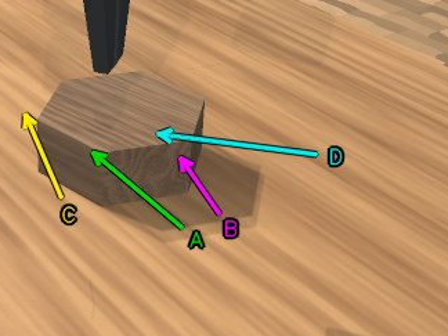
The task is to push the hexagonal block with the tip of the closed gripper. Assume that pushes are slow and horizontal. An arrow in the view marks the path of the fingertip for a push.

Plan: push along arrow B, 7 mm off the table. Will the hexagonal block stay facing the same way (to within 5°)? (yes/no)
no
